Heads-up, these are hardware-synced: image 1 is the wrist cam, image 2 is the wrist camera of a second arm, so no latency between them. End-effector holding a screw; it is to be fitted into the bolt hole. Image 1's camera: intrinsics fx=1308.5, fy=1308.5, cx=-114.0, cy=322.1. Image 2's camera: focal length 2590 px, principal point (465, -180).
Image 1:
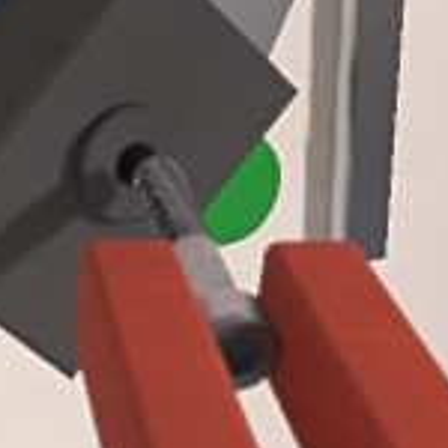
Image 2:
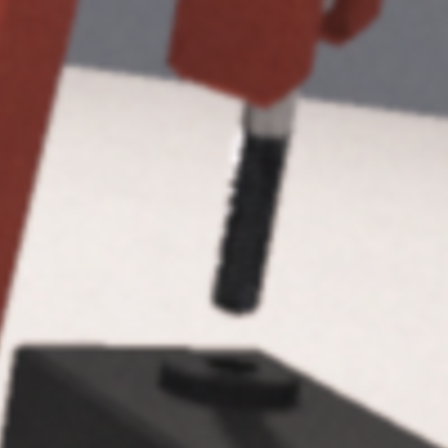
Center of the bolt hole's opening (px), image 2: (231, 364)
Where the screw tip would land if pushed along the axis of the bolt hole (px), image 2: (225, 365)

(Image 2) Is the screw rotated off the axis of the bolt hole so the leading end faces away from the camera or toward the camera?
Away

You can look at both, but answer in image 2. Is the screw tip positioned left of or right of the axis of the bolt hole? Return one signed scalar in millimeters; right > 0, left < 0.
-0.6
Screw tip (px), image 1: (156, 176)
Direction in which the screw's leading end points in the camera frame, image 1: [0.00, -0.50, 0.87]
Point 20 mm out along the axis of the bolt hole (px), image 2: (262, 152)
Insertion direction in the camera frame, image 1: [-0.32, -0.33, 0.89]
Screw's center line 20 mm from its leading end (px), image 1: (195, 263)
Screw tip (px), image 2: (234, 303)

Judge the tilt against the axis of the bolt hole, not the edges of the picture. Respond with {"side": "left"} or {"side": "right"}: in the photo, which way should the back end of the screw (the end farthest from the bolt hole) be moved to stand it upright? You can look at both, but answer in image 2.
{"side": "left"}

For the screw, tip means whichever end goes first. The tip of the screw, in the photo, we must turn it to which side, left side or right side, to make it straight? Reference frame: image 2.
right
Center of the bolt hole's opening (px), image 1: (136, 165)
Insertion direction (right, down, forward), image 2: [-0.14, 0.99, -0.01]
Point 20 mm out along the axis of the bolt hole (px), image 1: (237, 212)
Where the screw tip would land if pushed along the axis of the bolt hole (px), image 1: (130, 164)
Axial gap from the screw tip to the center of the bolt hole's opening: 5.8 mm
